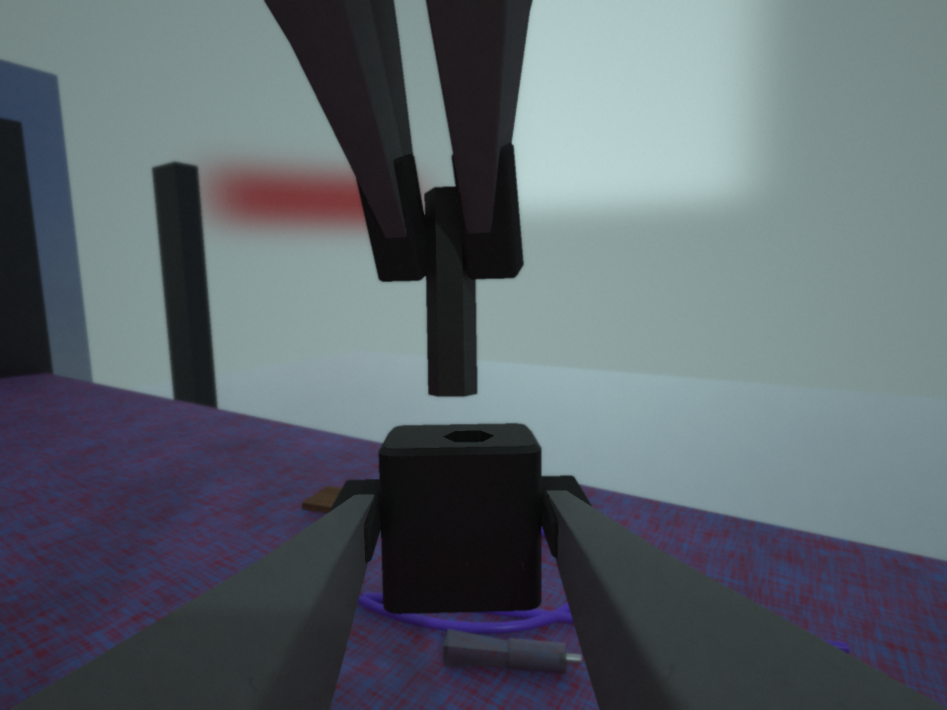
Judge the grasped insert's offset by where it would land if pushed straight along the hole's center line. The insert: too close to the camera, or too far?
Too close
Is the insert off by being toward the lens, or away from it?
Toward the lens, 9.3 mm.
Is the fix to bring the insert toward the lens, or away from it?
Away from the lens, 9.3 mm.
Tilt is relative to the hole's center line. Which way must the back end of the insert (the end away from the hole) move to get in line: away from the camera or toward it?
Toward it
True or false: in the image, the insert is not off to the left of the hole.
False
